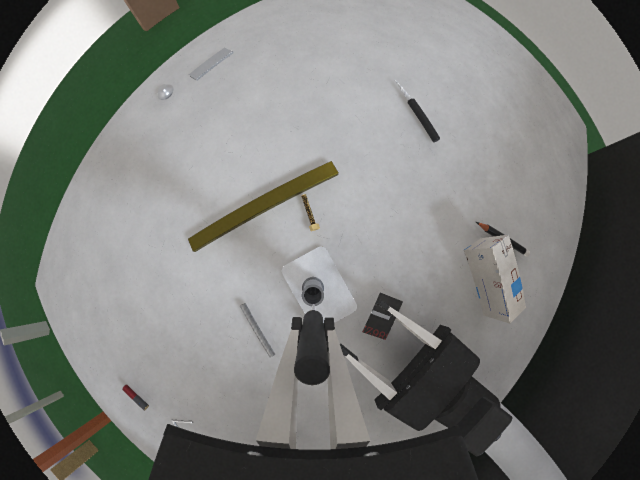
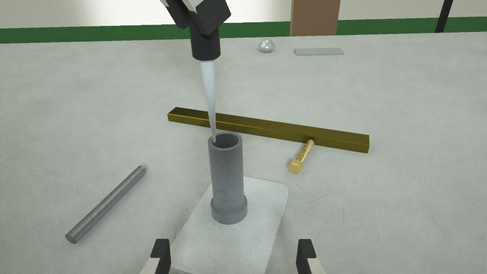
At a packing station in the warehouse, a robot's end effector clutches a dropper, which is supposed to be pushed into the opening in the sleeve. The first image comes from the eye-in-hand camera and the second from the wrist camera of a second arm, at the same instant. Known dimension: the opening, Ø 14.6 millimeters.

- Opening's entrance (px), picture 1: [312, 295]
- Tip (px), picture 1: [313, 304]
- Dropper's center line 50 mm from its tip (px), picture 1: [313, 321]
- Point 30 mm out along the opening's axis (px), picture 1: [312, 302]
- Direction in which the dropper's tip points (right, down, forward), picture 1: [-0.02, 0.08, 1.00]
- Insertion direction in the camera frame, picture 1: [-0.03, 0.08, 1.00]
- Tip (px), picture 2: [214, 141]
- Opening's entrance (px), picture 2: [225, 140]
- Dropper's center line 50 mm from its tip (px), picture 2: [205, 42]
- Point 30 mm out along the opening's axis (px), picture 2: [221, 88]
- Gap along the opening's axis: 3.0 mm
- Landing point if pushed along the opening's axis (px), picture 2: [214, 146]
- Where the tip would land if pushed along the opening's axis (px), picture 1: [313, 304]

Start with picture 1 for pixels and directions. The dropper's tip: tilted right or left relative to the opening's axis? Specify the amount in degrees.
0°

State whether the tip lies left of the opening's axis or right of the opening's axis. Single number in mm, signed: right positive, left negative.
+0.6

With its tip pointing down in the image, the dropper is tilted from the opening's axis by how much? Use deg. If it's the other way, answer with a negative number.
0

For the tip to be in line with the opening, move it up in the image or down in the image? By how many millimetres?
Up, 7.3 mm

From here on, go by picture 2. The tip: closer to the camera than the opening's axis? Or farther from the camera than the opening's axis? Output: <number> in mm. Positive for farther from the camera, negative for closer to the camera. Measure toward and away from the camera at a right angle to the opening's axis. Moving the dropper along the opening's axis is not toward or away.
-4.8

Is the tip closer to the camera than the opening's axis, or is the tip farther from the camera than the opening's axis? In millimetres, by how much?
Closer, 4.8 mm

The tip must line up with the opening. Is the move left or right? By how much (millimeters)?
Right, 5.5 mm

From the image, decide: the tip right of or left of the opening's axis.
Left
